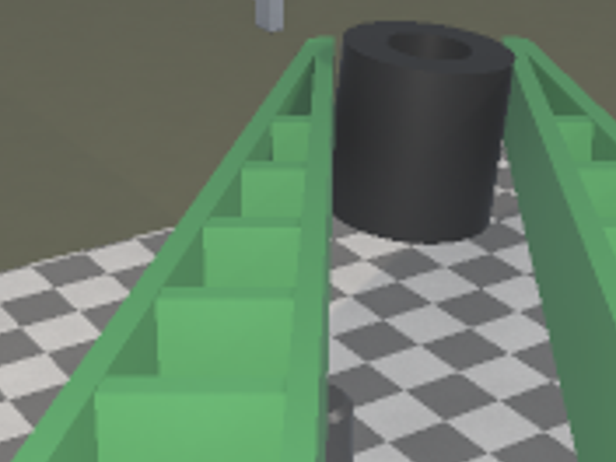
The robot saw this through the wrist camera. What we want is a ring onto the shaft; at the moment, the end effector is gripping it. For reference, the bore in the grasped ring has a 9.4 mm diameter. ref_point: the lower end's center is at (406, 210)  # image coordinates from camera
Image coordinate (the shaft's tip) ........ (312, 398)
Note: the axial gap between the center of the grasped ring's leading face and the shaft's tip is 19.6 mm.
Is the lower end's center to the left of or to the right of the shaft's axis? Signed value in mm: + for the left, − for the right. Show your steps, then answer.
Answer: Lower end at (406, 210), shaft at (312, 398)
Gap along the axis ≈ 19.6 mm
Pushed straight on, it lands at (404, 369)
Its miss has a component of 91.7 px to the right
Scale that way ≈ 9.03 px/mm
Offset = 91.7 / 9.03 = 10.2 mm
Answer: -10.2
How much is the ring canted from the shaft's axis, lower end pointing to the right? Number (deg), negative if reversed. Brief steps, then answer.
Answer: Lower end at (406, 210)
10 mm back along its center line: (418, 123)
If it were straight, that would be at (407, 123)
The difference has a component of 10.9 px to the right
At about 9.4 px/mm, that's 10.9 / 9.4 = 1.2 mm
Its upper end leans asin(1.2 / 10) = 7° that way, so its lower end points to the left
Answer: -7
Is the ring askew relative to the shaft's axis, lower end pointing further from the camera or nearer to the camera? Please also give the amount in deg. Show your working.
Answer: Lower end at (406, 210)
10 mm back along its center line: (418, 123)
If it were straight, that would be at (407, 123)
The difference has a component of 0.7 px further from the camera
At about 3.33 px/mm, that's 0.7 / 3.33 = 0.2 mm
Its upper end leans asin(0.2 / 10) = 1° that way, so its lower end points nearer to the camera
Answer: Nearer, 1°
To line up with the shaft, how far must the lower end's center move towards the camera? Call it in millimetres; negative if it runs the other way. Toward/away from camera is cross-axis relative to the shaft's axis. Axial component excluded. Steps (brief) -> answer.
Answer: Lower end at (406, 210), shaft at (312, 398)
Gap along the axis ≈ 19.6 mm
Pushed straight on, it lands at (404, 369)
Its miss has a component of 28.4 px further from the camera
Scale that way ≈ 4.65 px/mm
Offset = 28.4 / 4.65 = 6.1 mm
Answer: 6.1
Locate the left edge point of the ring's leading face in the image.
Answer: (323, 200)
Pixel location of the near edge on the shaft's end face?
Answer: (311, 415)
